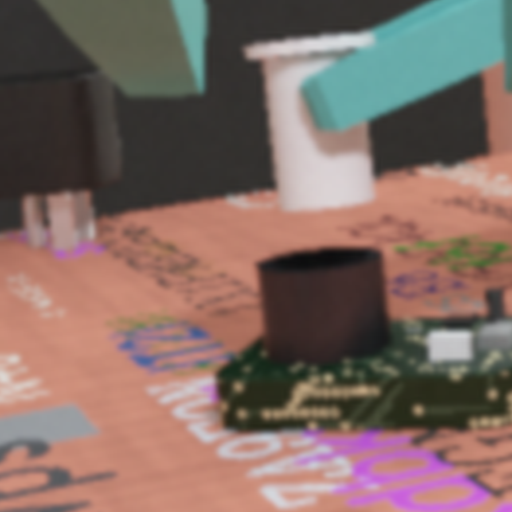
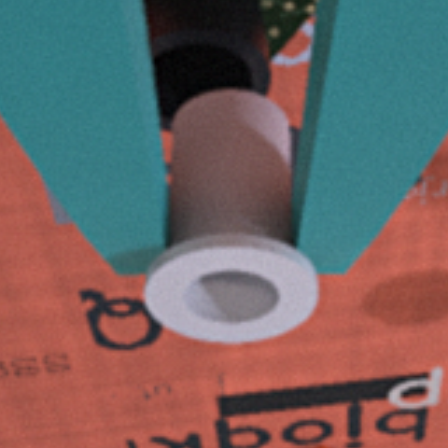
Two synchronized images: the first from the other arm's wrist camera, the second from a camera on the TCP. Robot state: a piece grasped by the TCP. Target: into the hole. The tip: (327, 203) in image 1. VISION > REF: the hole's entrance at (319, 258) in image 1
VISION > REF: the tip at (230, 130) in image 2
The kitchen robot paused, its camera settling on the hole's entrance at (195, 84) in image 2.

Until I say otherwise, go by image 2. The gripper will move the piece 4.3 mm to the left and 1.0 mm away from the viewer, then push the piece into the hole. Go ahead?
No. Tilt the piece's tail end 5° to the right, pivoting on its tip. Then make that move, and push it straight in.
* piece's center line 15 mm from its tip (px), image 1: (317, 115)
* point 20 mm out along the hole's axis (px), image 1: (307, 143)
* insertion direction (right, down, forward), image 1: [0.10, 0.99, 0.11]
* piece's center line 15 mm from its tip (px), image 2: (231, 216)
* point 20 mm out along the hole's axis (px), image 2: (205, 195)
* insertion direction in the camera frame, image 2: [-0.09, -0.83, 0.54]
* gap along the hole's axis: 10.0 mm
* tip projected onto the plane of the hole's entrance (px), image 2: (224, 76)
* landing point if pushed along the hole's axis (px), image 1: (333, 261)
